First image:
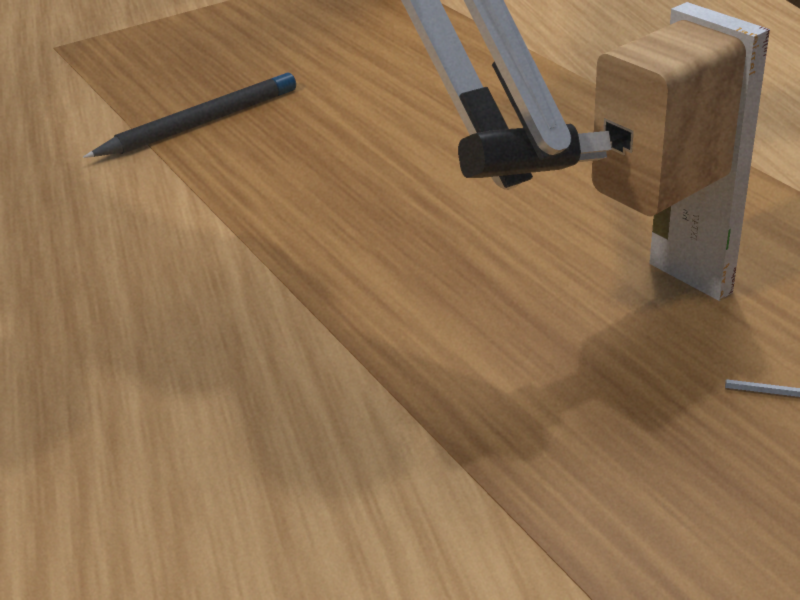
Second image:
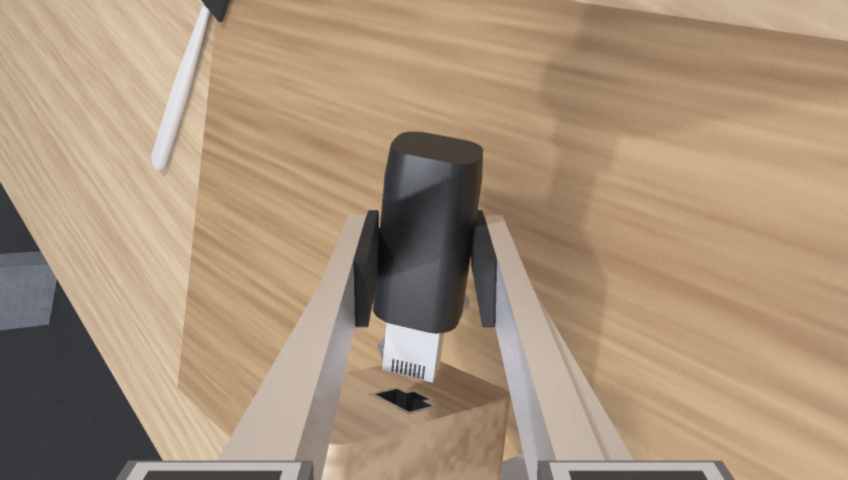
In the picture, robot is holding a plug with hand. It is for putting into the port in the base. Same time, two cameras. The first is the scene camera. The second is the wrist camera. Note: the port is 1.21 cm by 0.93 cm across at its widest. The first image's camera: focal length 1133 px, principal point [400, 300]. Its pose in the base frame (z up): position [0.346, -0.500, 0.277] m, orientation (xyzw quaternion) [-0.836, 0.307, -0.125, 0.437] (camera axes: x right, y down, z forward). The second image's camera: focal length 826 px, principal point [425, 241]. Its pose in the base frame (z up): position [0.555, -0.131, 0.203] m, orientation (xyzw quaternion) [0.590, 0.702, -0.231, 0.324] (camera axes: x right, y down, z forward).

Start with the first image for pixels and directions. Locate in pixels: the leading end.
[601, 143]
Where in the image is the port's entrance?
[618, 135]
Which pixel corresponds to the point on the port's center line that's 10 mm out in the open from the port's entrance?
[598, 145]
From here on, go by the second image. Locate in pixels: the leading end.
[411, 368]
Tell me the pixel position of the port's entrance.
[403, 400]
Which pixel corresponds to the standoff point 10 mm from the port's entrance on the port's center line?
[407, 357]
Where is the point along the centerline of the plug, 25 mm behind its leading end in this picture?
[422, 272]
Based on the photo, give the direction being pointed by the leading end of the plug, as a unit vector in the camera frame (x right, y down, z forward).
[-0.10, 0.88, 0.46]
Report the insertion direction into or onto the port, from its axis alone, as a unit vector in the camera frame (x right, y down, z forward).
[-0.09, 0.98, 0.18]
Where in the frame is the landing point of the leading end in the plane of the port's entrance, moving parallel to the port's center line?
[408, 401]
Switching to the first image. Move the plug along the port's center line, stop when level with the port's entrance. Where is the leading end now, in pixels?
[615, 136]
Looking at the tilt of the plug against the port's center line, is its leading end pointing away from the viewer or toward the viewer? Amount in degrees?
Toward, 3°
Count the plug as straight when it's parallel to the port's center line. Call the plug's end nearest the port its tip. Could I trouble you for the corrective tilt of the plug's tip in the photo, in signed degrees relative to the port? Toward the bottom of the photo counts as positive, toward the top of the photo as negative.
-17°
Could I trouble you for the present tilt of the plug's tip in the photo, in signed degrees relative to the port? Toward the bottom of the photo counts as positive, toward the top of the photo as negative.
+17°
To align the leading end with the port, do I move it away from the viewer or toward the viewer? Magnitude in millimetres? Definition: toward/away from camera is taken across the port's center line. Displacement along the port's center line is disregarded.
Toward, 1 mm
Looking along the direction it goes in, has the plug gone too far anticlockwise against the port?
Yes
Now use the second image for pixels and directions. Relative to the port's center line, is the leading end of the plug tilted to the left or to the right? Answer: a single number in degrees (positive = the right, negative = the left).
-1
